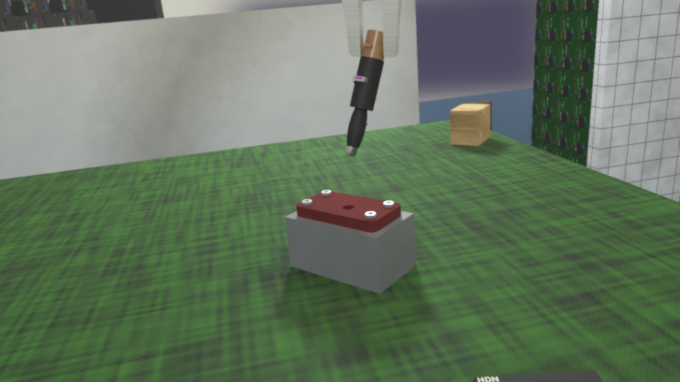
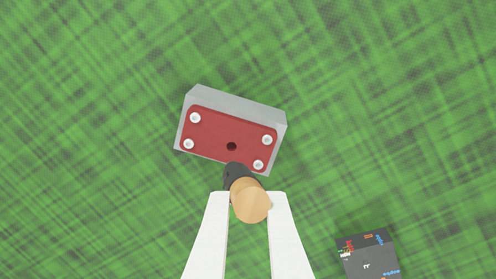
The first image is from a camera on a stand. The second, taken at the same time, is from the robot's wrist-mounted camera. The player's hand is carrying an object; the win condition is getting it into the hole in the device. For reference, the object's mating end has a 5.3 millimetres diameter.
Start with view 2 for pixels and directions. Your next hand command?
Tilt the object's back end 8 degrees to the left and 19 degrees away from the viewer, pivoting on its tip. Shift the object 2 mm to the left and 2 mm away from the viewer. Then slide it straight in.
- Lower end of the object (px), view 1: (350, 156)
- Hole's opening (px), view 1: (348, 207)
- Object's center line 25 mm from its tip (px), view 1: (361, 107)
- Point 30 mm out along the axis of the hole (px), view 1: (343, 152)
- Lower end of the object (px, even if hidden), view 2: (230, 165)
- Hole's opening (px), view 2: (231, 146)
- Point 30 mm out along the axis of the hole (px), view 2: (224, 171)
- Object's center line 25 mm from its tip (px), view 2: (236, 176)
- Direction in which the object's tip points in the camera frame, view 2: [-0.15, -0.10, 0.98]
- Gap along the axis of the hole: 28 mm
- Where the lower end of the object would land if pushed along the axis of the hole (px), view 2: (236, 144)
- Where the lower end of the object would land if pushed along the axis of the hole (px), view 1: (354, 206)
